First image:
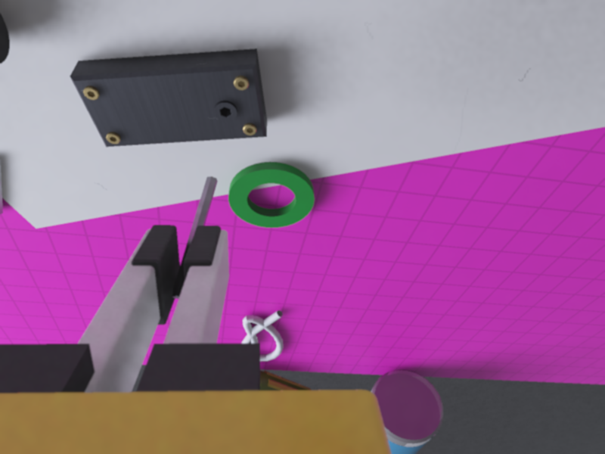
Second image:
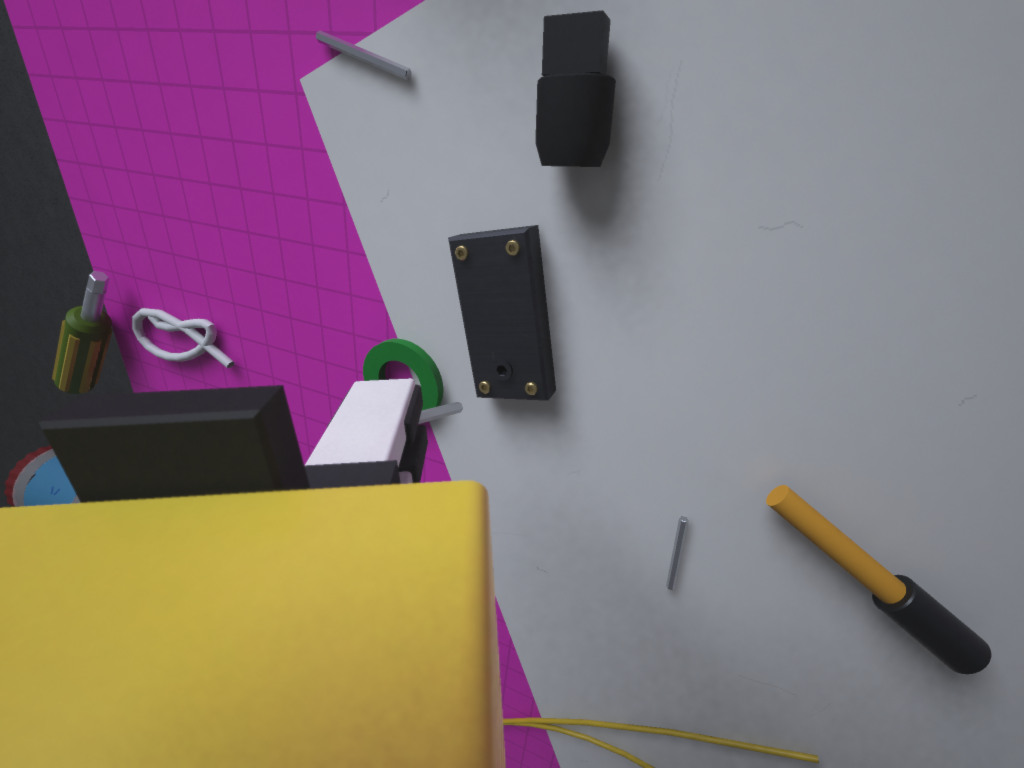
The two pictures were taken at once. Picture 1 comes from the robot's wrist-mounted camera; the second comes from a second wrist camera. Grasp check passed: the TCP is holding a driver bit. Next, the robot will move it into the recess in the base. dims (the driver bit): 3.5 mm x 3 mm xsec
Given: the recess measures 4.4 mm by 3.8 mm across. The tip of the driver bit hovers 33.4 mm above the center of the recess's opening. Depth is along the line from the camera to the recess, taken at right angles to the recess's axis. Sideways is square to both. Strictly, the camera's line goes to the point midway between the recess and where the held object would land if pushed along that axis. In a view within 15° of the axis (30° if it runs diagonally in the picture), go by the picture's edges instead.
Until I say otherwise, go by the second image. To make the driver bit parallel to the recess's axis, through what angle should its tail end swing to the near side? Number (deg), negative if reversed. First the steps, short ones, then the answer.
Leading end at [459, 406]
10 mm back along its center line: [435, 413]
If it were straight, that would be at [443, 421]
The difference has a component of 1.9 px to the far side
At about 2.55 px/mm, that's 1.9 / 2.55 = 0.7 mm
Its tail end leans asin(0.7 / 10) = 4° that way, so its leading end points to the near side
So: 4

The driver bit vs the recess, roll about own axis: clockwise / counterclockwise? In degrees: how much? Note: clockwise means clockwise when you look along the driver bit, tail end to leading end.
7° clockwise

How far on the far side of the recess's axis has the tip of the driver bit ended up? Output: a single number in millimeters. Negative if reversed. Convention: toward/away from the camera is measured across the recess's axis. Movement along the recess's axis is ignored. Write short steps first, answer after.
The second image: leading end at [459, 406], recess at [501, 370]
The first image: leading end at [212, 178], recess at [225, 112]
Let g be the gap along the axis, d the offset away from the second image's camera, and s the offset downward in the second image
s ≈ -0.6 mm
In the second image it looks 17.2 mm out along the axis: 0.54 g + 0.84 d = 17.2
In the first image it looks -1.3 mm across the axis (right is positive): 0.83 d + 0.56 s = -1.3
Solving: g = 33.7 mm, d = -1.2 mm
So: -1.2

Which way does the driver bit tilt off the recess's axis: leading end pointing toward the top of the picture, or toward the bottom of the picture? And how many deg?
21° down
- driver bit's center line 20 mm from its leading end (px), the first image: [194, 239]
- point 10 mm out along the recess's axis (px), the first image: [223, 130]
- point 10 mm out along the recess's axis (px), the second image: [490, 381]
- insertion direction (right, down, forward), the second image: [0.38, -0.40, 0.83]
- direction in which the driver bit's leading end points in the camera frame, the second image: [0.64, -0.16, 0.75]
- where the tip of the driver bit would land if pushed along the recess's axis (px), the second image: [502, 367]
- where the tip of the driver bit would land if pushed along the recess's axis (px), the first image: [221, 111]

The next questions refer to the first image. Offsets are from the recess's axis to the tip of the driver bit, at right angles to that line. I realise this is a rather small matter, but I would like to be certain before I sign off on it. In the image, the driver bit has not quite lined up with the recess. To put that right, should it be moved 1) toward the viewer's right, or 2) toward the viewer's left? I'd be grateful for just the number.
1

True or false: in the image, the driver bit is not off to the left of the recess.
False
